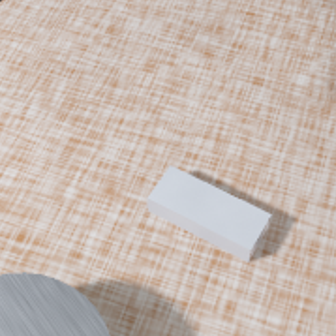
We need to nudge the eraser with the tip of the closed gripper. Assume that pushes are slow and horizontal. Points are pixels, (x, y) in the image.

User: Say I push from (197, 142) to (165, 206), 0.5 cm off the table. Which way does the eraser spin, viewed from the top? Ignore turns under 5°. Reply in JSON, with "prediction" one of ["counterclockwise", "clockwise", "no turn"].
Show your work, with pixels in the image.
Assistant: In the image, it goes mostly down.
The center of mass is at (208, 212).
The push's line passes left of the center of mass.
Pushing down, left of the center of mass, turns it counterclockwise.
Answer: {"prediction": "counterclockwise"}
